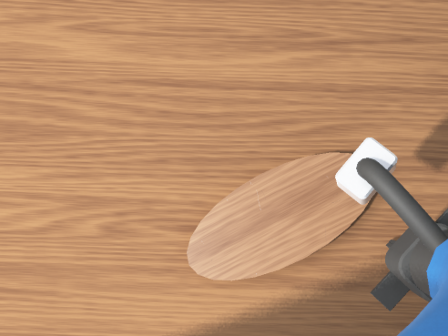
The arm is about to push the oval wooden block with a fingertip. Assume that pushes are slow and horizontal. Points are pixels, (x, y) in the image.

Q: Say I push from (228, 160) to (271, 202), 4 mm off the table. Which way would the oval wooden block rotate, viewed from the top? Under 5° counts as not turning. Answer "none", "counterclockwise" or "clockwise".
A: none
